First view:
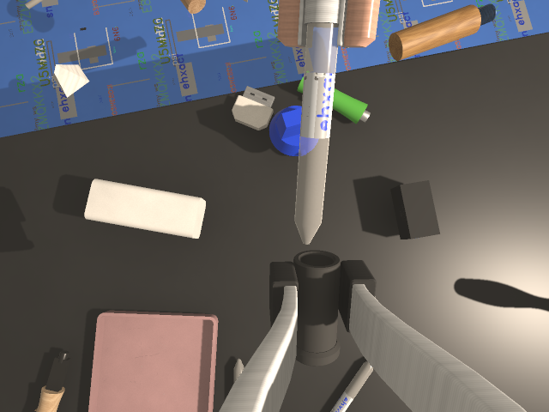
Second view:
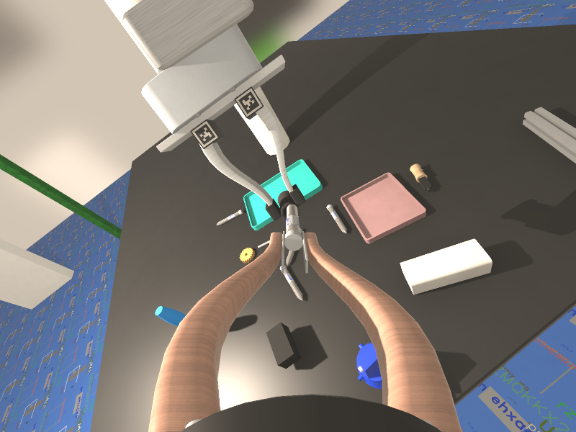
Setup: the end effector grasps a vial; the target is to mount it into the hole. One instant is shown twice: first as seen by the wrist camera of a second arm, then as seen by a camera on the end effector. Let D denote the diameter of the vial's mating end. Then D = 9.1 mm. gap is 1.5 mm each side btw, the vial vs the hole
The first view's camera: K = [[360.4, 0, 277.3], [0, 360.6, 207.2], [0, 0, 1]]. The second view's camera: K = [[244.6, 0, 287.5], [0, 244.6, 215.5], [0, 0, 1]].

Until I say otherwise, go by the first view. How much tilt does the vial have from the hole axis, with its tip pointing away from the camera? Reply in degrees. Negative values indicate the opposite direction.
5
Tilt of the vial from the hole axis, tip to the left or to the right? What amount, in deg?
Left, 3 deg
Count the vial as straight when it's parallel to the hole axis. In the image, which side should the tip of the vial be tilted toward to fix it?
Right
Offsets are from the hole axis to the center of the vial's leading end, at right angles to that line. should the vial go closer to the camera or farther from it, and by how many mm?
farther from the camera, 7.8 mm
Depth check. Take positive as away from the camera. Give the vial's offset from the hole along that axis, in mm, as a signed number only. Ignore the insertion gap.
-7.8
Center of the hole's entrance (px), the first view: (317, 258)
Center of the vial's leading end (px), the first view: (306, 243)
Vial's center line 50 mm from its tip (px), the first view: (318, 90)
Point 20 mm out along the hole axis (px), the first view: (318, 206)
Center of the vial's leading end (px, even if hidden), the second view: (291, 206)
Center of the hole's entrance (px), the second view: (290, 212)
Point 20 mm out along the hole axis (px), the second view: (292, 221)
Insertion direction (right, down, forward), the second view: [-0.08, -0.37, 0.93]
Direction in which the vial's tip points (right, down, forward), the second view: [0.00, -0.32, 0.95]
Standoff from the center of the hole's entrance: 8.8 mm
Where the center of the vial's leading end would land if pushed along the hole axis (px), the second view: (290, 203)
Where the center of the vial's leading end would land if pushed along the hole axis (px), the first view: (305, 266)
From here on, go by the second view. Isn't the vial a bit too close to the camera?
Yes
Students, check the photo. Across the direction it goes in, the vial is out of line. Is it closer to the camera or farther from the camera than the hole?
Closer
